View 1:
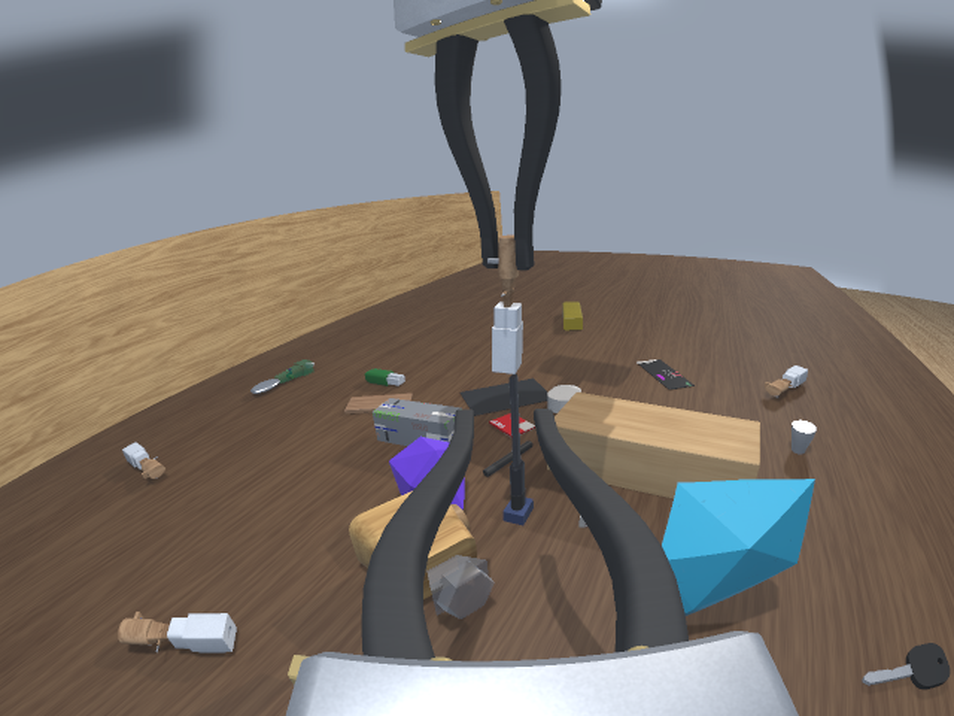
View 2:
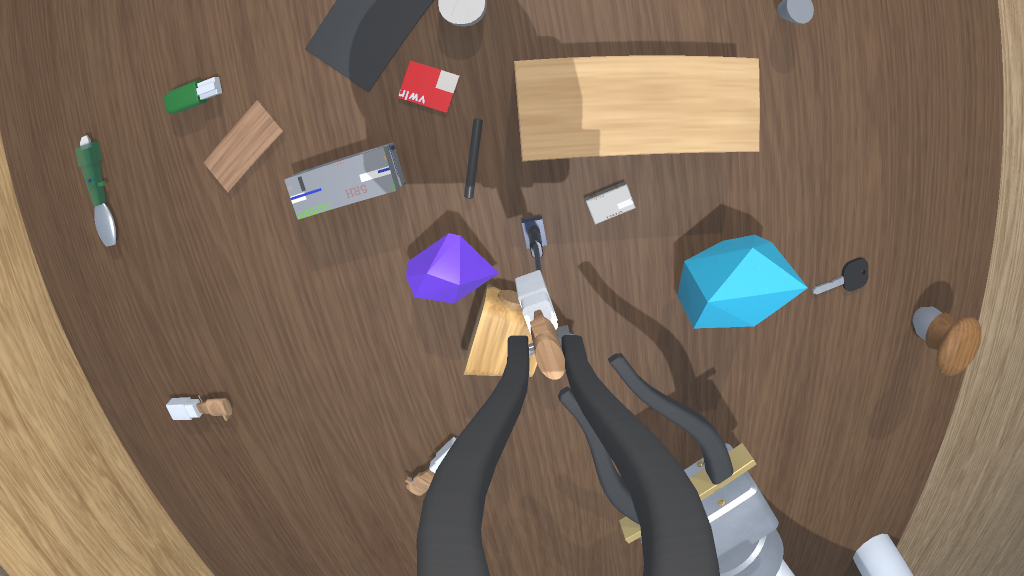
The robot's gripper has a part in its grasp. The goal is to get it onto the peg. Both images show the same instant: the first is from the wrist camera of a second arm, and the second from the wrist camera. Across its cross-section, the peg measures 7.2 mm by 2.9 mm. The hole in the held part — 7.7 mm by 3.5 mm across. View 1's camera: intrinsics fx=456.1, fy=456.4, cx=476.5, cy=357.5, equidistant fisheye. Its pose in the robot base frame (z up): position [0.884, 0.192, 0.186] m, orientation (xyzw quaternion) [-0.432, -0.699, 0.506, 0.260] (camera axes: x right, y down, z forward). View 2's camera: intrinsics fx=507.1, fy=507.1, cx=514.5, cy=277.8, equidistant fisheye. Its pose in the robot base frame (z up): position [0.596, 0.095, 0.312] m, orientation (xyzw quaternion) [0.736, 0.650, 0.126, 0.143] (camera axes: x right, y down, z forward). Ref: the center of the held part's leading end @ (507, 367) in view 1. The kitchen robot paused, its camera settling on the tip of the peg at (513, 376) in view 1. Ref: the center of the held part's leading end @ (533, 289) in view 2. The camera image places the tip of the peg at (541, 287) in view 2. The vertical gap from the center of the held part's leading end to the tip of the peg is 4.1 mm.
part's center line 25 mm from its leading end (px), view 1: (508, 320)
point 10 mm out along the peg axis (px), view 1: (512, 358)
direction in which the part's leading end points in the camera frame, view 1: [0.00, 0.94, 0.35]
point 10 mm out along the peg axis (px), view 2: (542, 296)
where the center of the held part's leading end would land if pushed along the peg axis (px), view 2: (532, 286)
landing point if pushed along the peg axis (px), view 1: (507, 374)

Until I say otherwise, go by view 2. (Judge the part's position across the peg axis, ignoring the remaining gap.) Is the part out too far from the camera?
No

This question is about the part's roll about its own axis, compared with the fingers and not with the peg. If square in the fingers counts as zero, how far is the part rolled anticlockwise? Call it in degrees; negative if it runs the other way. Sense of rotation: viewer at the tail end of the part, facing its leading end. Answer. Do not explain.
20

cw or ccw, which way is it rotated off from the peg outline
ccw

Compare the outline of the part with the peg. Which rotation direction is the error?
Counterclockwise

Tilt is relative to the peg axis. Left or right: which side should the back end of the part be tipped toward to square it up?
Left

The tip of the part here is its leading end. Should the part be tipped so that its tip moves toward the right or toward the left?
Its tip should move toward the right.

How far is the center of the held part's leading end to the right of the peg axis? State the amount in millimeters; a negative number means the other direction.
-4

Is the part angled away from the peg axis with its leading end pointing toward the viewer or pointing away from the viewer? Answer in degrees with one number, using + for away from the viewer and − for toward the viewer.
2

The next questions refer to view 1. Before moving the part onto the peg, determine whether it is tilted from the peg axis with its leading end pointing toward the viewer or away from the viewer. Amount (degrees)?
0 deg

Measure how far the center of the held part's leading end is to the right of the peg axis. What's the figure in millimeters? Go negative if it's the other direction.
-3
